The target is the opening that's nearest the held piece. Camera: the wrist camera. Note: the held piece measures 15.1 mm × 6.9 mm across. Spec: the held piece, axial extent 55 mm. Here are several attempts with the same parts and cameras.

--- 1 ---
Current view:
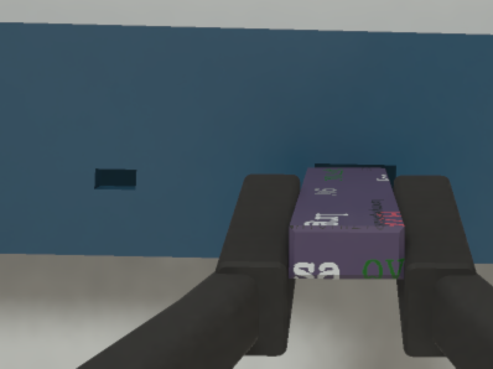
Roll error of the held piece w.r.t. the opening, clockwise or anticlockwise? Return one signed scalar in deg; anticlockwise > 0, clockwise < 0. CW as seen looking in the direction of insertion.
1
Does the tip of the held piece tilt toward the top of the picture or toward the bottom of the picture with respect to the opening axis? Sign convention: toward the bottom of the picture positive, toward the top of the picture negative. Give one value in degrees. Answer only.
0
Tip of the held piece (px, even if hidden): [346, 185]

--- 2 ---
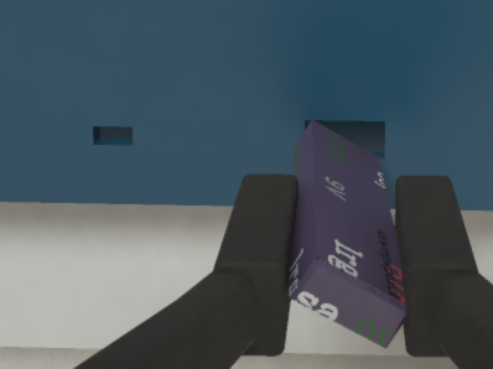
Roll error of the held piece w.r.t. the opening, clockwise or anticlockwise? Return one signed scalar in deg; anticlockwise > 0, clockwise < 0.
-31
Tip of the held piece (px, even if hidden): [335, 151]

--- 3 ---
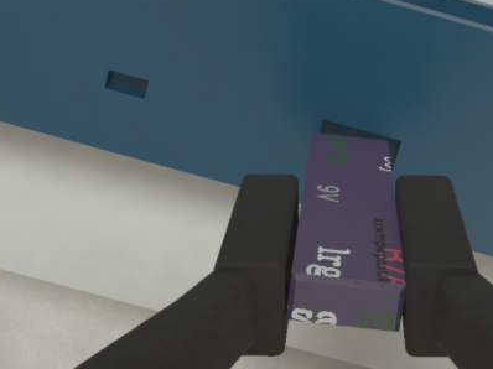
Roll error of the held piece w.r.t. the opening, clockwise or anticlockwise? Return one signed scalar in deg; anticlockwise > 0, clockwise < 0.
9
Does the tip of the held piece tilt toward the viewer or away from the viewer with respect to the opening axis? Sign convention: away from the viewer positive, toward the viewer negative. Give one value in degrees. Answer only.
2
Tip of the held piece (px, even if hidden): [347, 151]

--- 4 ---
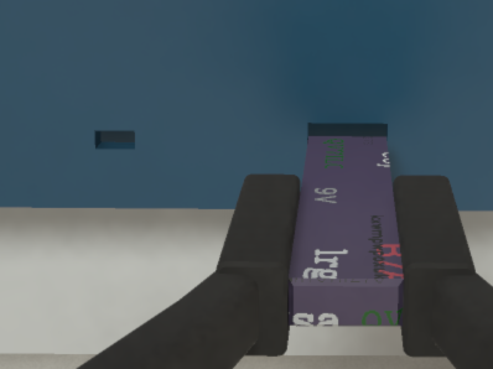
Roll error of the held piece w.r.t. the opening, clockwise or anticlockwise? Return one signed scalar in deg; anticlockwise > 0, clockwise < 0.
0
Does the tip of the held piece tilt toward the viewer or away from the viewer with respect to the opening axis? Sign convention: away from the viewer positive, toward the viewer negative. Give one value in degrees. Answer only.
0
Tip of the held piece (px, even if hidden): [347, 151]

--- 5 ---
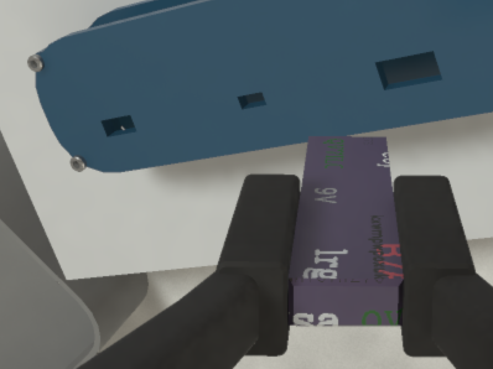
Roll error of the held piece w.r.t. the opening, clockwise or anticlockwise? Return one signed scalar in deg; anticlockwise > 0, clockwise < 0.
-18
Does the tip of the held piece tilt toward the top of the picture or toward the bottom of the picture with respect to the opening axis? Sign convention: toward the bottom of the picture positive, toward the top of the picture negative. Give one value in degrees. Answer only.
8
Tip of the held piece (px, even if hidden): [347, 151]

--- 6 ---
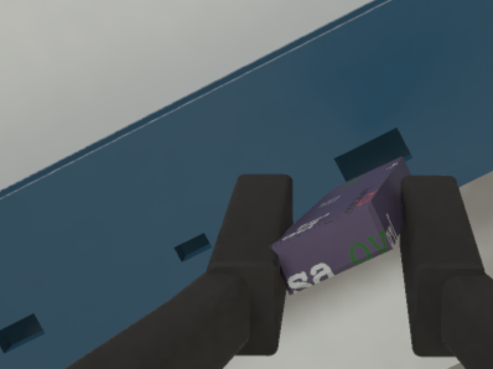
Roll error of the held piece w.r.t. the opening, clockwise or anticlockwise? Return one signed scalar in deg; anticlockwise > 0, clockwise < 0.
-1
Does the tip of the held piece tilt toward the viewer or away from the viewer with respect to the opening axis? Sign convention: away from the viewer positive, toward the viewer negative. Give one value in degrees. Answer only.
9
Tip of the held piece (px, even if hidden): [375, 187]

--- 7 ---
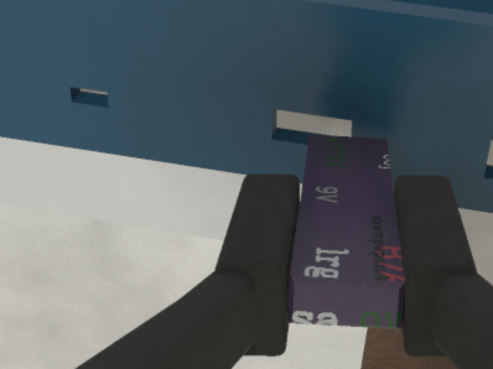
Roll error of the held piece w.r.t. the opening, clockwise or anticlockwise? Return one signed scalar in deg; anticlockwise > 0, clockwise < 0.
1
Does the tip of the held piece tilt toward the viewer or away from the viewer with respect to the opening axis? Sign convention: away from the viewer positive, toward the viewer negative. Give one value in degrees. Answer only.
21
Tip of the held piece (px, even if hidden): [347, 151]

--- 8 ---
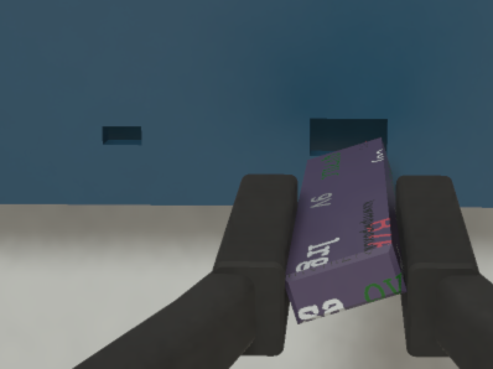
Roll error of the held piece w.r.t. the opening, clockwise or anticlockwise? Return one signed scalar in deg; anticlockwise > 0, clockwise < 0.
18
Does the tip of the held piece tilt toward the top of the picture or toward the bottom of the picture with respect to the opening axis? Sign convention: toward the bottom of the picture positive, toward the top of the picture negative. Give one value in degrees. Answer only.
0
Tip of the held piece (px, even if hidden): [349, 164]
